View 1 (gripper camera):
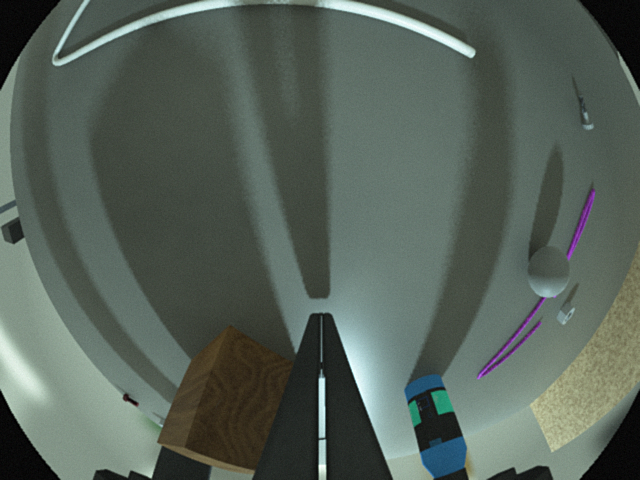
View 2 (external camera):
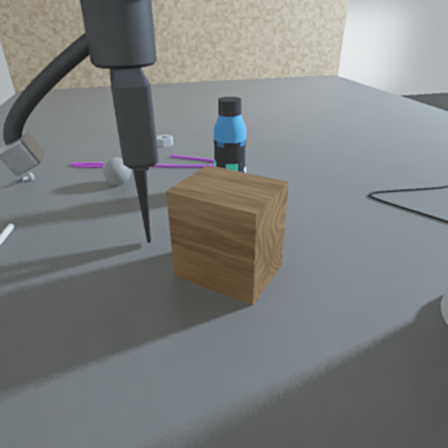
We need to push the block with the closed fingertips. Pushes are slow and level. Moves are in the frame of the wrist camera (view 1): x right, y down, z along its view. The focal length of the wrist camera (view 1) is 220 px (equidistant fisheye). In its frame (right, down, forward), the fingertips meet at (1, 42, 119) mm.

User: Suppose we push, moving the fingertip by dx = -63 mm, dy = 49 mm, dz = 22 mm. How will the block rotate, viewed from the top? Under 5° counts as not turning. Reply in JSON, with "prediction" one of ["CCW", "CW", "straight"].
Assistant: {"prediction": "CCW"}

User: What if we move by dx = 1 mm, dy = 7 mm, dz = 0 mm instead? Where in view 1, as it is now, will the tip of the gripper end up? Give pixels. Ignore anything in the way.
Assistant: (322, 326)

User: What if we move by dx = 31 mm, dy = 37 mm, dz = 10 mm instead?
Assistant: (367, 359)
